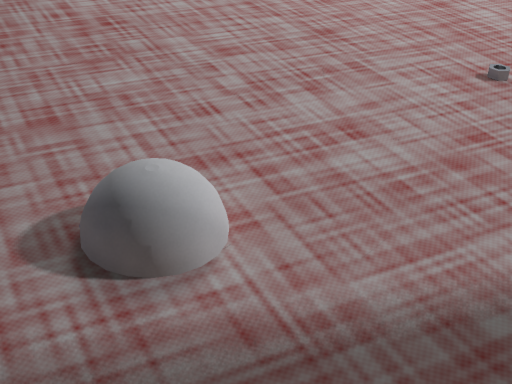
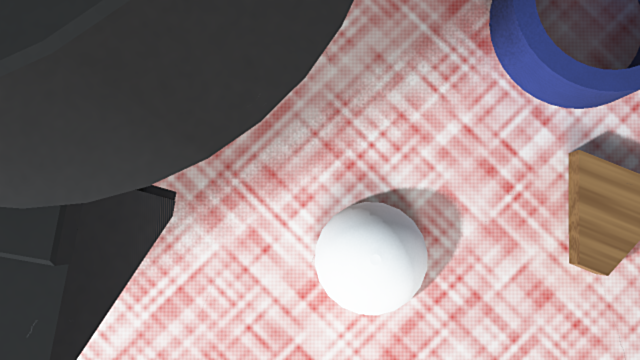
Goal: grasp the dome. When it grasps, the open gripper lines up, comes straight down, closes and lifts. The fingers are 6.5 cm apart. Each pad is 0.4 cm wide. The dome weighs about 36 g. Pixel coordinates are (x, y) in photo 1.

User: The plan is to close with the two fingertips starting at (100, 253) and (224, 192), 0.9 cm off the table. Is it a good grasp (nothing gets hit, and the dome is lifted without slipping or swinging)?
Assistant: Yes.
